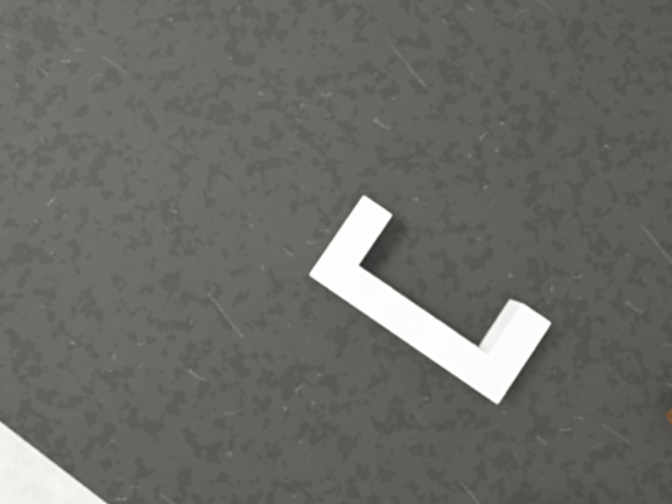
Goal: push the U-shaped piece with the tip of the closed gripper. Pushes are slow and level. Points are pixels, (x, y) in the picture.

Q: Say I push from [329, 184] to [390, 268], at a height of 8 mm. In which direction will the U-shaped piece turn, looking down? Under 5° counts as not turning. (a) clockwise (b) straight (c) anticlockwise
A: b
